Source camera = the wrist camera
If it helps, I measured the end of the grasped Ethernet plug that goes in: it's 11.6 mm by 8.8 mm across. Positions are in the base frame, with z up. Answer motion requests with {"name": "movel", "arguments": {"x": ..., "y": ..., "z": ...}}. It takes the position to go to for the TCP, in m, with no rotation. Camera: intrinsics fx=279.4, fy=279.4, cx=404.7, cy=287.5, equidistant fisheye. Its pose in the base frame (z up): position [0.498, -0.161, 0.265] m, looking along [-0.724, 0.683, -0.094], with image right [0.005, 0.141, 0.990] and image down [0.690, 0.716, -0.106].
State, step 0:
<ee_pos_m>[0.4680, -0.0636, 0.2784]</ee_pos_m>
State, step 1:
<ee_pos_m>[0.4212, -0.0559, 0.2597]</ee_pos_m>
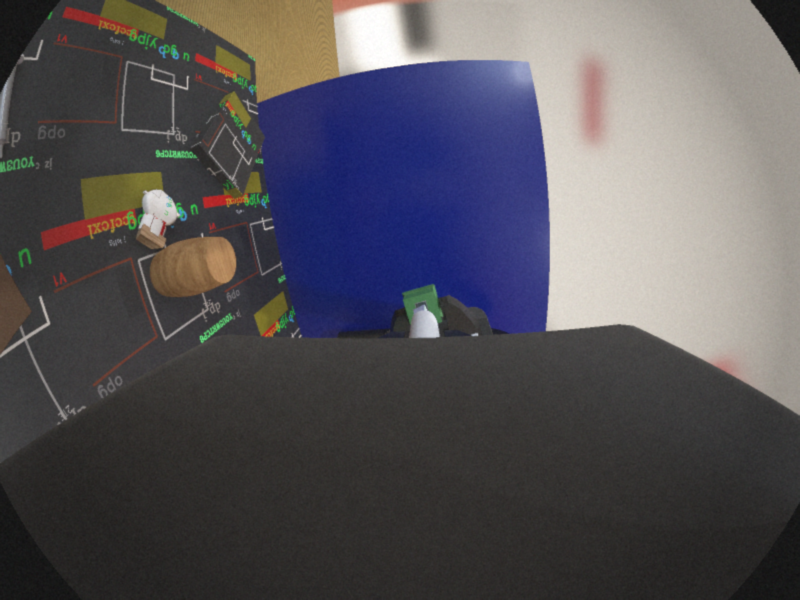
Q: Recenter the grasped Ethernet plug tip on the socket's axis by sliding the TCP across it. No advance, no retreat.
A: {"name": "movel", "arguments": {"x": 0.4228, "y": -0.0536, "z": 0.2586}}
